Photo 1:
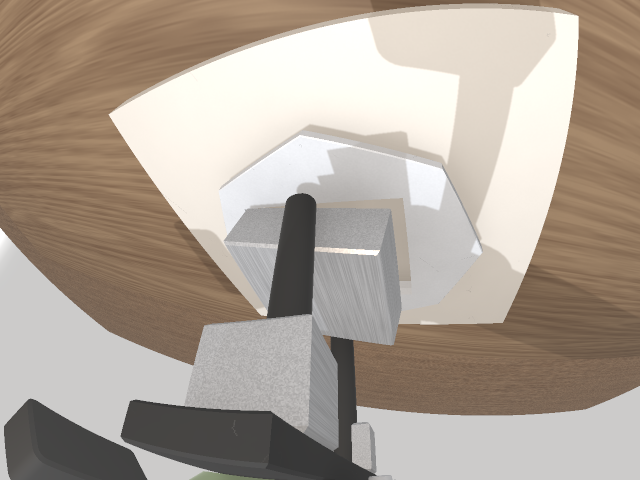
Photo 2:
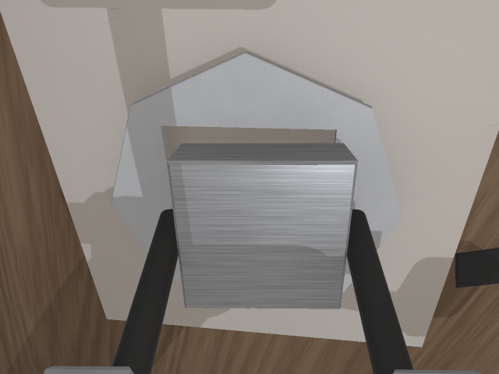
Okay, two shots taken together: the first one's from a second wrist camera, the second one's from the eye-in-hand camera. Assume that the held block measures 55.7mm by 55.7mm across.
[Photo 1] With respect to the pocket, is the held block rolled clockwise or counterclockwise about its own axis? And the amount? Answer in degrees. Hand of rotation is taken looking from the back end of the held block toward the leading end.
0°

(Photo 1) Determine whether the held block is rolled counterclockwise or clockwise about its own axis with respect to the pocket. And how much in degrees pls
0°

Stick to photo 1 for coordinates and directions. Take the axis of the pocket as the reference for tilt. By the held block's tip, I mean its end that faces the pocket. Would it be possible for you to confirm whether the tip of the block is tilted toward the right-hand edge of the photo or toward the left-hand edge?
It is tilted toward the right-hand edge.

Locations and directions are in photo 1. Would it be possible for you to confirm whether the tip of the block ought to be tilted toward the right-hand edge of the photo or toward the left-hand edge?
It ought to be tilted toward the left-hand edge.

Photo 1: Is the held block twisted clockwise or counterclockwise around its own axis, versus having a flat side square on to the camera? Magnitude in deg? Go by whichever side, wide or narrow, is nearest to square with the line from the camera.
Counterclockwise, 28°

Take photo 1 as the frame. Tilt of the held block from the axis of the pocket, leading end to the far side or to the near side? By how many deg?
Far side, 3°

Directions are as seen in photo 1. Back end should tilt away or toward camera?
away

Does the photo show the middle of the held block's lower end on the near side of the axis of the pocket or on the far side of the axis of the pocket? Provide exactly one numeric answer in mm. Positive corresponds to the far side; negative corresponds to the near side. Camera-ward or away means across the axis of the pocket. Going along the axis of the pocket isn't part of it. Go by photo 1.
-6
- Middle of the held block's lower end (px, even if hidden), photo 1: (330, 260)
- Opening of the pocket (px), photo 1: (336, 256)
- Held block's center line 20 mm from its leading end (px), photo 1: (314, 299)
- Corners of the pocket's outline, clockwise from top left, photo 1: (244, 209), (402, 198), (411, 294), (295, 291)
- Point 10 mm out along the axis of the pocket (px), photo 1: (332, 275)
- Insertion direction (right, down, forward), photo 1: [0.21, -0.76, 0.62]
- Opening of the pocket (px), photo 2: (248, 203)
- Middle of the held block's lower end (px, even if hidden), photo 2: (262, 213)
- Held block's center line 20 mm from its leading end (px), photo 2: (262, 243)
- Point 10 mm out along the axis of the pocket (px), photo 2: (245, 217)
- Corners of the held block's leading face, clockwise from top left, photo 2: (184, 145), (340, 144), (328, 272), (197, 271)
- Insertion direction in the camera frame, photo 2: [0.11, -0.48, 0.87]
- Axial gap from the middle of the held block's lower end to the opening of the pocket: 7 mm
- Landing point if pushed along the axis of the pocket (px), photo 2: (264, 204)
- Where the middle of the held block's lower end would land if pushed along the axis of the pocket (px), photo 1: (333, 247)
